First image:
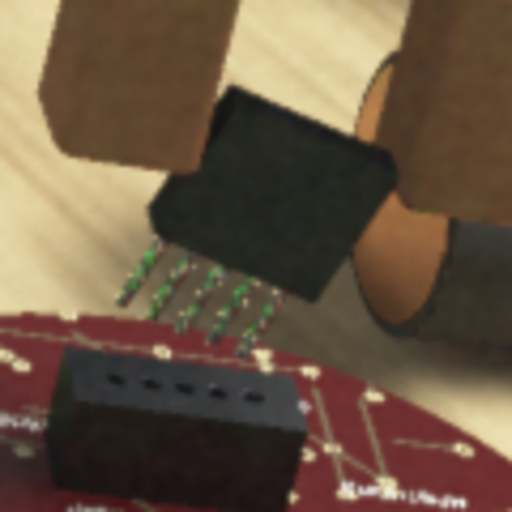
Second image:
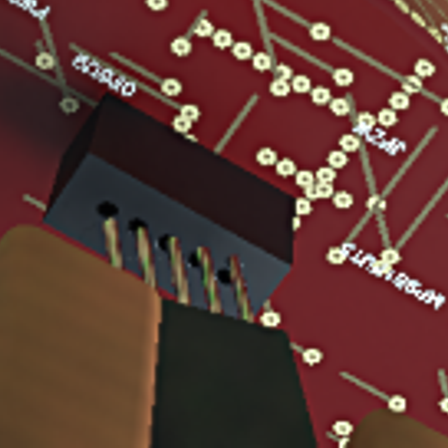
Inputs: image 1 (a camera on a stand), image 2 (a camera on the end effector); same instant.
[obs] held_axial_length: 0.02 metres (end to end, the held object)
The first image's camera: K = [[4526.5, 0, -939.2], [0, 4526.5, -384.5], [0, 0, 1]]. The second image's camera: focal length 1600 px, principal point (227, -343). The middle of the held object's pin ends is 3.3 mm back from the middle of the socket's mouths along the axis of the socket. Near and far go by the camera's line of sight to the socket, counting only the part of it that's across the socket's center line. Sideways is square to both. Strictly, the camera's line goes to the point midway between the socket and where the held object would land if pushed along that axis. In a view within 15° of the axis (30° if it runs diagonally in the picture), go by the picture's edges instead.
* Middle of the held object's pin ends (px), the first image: (180, 330)
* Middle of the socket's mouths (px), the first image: (185, 387)
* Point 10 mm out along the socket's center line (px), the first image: (213, 276)
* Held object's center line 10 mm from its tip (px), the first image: (248, 228)
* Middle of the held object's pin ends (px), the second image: (172, 242)
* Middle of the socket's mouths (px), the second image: (166, 244)
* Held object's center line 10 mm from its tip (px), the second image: (195, 358)
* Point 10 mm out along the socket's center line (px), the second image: (148, 339)
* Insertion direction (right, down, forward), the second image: [0.09, -0.30, 0.95]
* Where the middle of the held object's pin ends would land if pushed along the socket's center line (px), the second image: (177, 213)
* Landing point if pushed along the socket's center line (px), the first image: (171, 365)
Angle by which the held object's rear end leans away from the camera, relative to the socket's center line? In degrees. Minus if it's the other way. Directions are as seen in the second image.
6.6
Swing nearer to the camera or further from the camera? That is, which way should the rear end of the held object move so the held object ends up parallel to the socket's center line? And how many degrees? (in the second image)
Nearer, 6.6 deg
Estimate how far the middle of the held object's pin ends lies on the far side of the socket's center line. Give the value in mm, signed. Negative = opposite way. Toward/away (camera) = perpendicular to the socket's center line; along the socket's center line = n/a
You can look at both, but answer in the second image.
-2.8
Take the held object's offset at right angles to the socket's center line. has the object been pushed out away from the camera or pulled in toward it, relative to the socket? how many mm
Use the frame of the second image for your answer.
pulled in toward the camera, 2.8 mm
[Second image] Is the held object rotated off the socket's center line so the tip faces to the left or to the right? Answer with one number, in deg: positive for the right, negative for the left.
-16.7
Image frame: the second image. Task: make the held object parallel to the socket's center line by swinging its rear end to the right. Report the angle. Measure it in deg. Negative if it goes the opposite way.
-16.7
